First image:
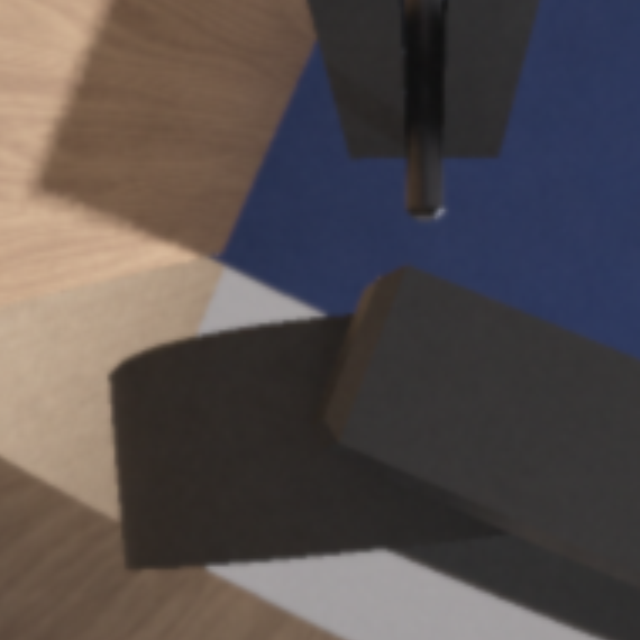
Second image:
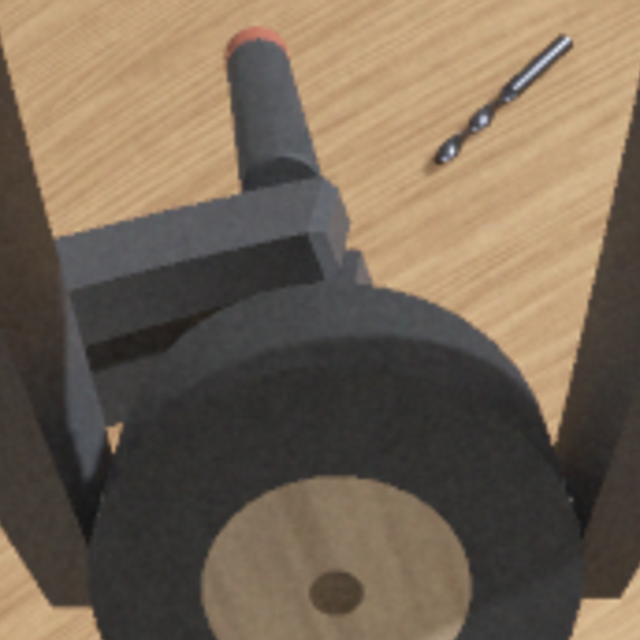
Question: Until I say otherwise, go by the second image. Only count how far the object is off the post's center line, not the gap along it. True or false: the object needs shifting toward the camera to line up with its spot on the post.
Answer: True

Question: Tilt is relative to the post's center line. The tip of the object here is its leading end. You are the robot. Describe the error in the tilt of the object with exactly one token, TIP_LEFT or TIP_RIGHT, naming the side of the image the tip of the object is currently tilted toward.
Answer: TIP_RIGHT

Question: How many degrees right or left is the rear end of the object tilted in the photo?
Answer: 5° left.

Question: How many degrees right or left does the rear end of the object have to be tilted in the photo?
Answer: 5° right.

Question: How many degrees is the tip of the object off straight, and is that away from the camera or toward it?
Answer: 6°, away from the camera

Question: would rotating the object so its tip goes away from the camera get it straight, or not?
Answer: no
